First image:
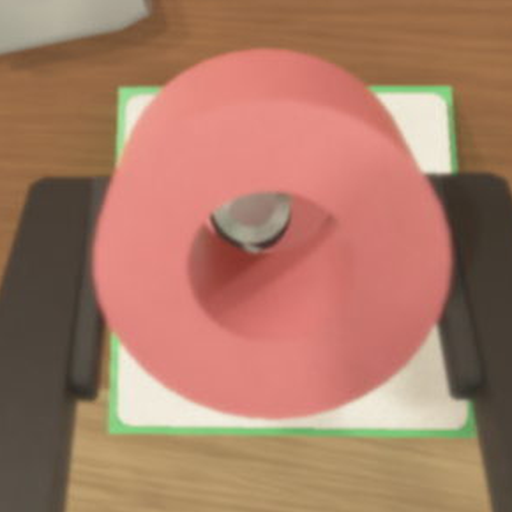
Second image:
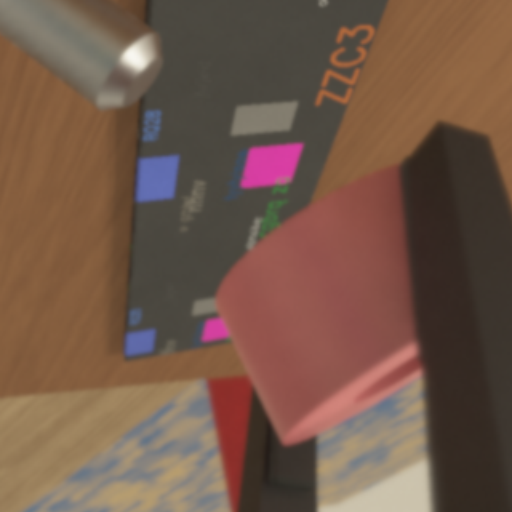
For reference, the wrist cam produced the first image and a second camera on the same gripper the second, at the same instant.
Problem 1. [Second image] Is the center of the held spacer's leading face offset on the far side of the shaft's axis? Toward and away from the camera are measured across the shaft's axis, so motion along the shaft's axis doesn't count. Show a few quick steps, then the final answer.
Leading end at [337, 239], shaft at [142, 81]
Gap along the axis ≈ 28.9 mm
Pushed straight on, it lands at [138, 90]
Its miss has a component of 1.7 px to the far side
Scale that way ≈ 2.38 px/mm
Offset = 1.7 / 2.38 = 0.7 mm
So: yes

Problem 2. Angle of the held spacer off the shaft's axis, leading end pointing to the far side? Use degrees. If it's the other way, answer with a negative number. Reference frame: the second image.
20

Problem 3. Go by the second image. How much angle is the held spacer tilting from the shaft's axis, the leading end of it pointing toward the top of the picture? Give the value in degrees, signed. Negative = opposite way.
21

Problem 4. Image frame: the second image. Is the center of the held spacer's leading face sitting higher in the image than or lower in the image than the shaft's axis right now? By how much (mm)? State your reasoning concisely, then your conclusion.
Leading end at [337, 239], shaft at [142, 81]
Gap along the axis ≈ 28.9 mm
Pushed straight on, it lands at [138, 90]
Its miss has a component of 9.3 px toward the bottom of the picture
Scale that way ≈ 8.62 px/mm
Offset = 9.3 / 8.62 = 1.1 mm
So: lower, 1.1 mm

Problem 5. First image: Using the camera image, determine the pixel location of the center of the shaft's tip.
[251, 200]

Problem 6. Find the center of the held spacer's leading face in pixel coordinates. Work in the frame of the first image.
[264, 190]

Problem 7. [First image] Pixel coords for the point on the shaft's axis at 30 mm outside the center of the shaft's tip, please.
[253, 186]

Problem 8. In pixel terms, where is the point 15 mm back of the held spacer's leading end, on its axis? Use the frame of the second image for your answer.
[409, 359]

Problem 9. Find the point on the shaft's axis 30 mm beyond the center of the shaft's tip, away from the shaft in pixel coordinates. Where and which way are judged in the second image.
[351, 238]

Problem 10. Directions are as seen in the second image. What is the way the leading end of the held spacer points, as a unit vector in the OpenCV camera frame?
[-0.48, -0.76, 0.44]

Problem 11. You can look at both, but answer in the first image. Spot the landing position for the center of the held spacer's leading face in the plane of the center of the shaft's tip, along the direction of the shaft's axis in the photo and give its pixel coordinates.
[260, 203]

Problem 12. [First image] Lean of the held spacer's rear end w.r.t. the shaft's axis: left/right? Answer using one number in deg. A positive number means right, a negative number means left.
0
